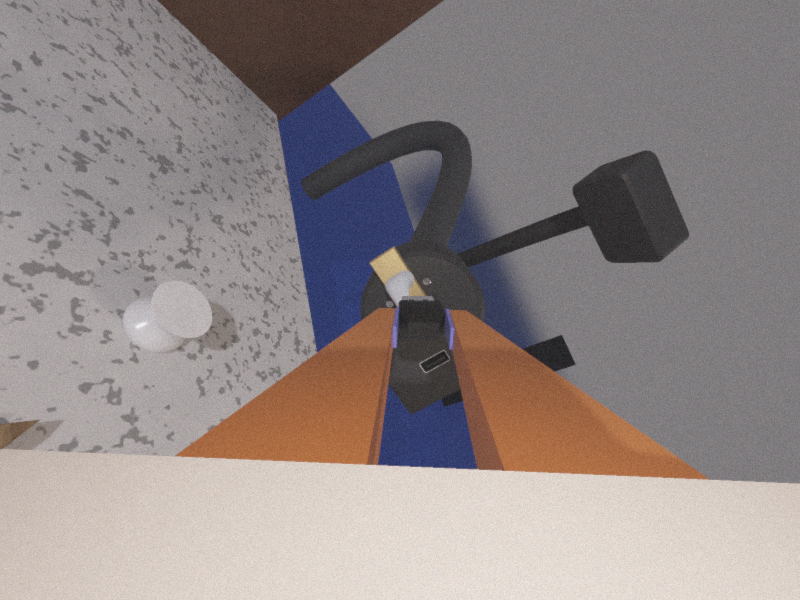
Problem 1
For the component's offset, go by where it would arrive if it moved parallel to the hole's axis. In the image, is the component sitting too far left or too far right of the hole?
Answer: Left

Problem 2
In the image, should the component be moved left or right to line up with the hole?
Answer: Right

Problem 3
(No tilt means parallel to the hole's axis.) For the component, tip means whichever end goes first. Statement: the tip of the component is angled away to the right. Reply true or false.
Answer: false

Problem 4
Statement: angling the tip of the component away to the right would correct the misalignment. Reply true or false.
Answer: true

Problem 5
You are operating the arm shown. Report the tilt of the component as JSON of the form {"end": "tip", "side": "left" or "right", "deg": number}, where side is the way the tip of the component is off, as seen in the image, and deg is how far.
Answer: {"end": "tip", "side": "left", "deg": 3}

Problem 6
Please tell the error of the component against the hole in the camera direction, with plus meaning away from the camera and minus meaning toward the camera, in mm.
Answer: -31.7 mm

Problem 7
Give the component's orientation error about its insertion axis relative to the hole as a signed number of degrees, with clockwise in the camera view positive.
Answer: 34°

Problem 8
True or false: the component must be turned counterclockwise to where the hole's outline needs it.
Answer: True

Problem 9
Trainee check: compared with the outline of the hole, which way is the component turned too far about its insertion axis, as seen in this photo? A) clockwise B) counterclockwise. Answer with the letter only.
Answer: A
